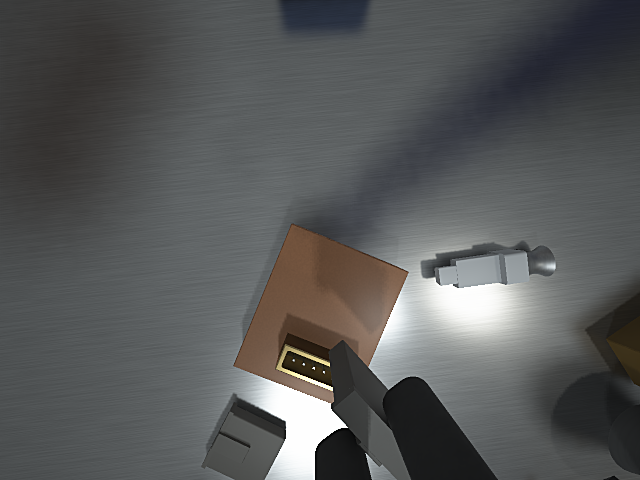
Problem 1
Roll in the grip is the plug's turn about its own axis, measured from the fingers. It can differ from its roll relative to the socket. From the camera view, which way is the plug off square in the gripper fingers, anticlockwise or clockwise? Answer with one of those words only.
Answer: anticlockwise
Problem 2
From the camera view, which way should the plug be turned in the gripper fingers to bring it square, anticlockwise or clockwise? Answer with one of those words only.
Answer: clockwise
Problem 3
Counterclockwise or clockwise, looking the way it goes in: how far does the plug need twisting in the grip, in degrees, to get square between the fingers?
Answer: clockwise, 4 degrees
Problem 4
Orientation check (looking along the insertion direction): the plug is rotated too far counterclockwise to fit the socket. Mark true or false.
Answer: False
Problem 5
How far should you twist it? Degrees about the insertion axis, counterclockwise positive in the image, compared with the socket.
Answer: +26
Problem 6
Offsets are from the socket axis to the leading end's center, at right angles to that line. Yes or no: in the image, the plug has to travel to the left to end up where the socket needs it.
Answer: Yes
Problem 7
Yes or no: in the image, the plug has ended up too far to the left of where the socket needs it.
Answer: No
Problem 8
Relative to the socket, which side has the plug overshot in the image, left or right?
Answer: Right
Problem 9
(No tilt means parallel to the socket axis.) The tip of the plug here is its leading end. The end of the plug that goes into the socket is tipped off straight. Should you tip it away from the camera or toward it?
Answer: away
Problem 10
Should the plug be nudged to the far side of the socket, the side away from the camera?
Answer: Yes
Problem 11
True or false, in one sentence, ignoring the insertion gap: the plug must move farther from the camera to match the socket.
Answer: True, it must move farther from the camera.
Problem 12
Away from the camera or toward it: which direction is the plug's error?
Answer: Toward the camera.
